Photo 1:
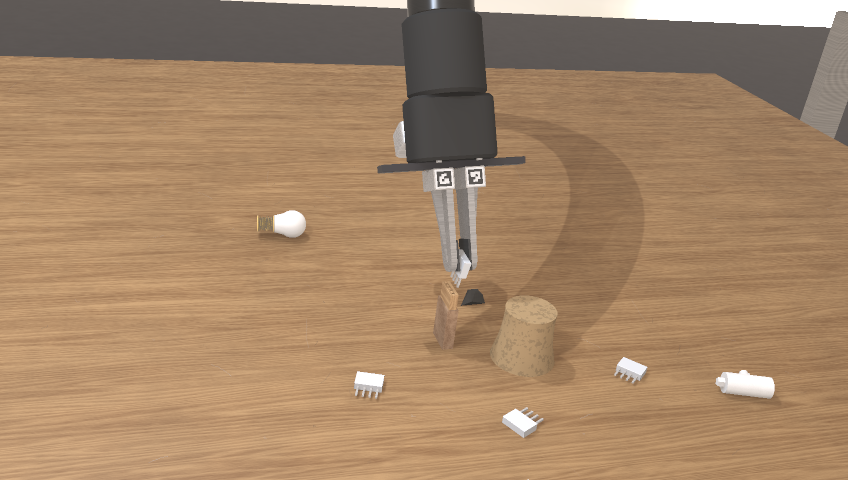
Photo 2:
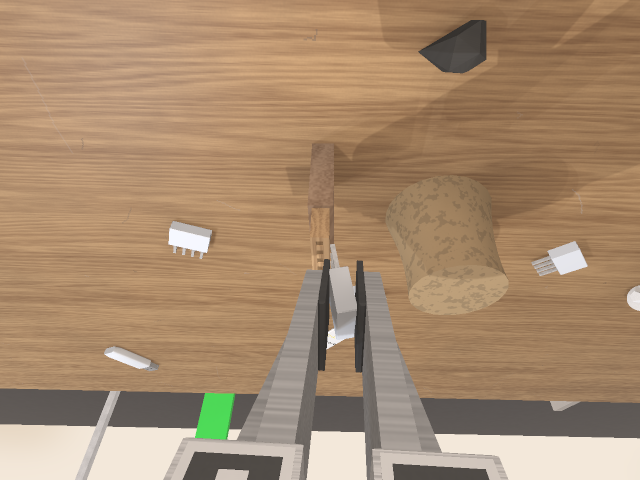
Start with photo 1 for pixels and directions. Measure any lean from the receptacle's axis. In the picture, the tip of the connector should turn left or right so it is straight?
right
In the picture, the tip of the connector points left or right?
left
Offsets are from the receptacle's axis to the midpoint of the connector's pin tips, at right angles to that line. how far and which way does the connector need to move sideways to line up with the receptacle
3 mm left
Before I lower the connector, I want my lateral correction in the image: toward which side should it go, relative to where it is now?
The left.
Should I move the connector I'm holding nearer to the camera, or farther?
I should move it nearer.
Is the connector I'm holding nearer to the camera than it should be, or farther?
It's farther than it should be.
